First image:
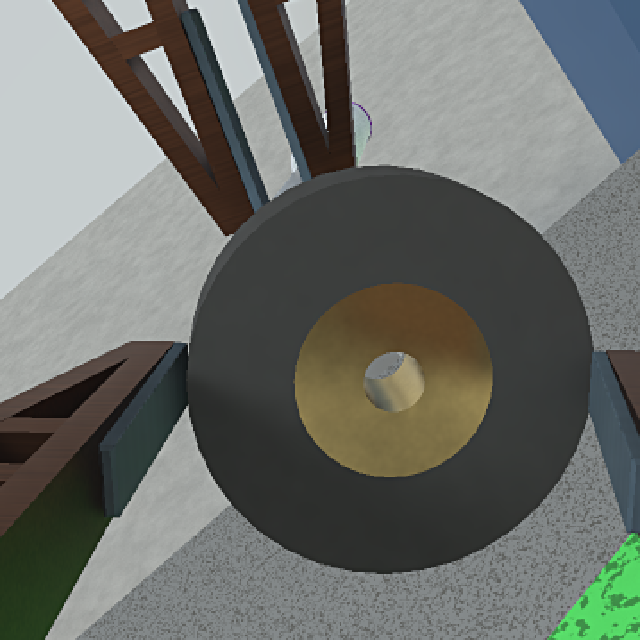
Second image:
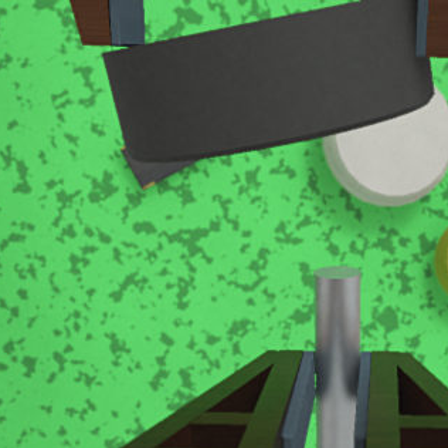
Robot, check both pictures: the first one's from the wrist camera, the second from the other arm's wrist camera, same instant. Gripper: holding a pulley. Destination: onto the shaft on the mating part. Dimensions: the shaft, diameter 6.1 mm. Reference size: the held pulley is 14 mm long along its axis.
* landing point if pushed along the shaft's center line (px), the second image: (284, 243)
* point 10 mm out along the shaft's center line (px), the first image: (270, 242)
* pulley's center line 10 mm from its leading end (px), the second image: (266, 51)
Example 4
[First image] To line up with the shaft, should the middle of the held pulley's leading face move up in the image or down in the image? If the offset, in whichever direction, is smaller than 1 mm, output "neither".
up
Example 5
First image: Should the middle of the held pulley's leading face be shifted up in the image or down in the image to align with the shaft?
up
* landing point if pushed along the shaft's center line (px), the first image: (382, 317)
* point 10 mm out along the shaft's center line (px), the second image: (336, 193)
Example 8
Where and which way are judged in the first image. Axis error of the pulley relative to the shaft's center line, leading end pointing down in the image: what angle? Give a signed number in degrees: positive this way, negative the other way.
3
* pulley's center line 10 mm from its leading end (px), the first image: (389, 373)
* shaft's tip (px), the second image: (337, 272)
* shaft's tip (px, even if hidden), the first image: (280, 227)
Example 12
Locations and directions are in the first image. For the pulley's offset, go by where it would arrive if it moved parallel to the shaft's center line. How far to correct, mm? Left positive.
12.7 mm
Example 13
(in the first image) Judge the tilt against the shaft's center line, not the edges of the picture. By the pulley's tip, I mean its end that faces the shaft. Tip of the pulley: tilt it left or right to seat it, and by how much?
Right by 9°
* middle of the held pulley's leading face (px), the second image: (281, 127)
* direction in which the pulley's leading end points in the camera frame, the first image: [-0.12, -0.23, 0.97]
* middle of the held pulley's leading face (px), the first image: (377, 352)
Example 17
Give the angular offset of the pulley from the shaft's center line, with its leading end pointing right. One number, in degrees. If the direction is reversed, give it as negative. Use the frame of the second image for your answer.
10
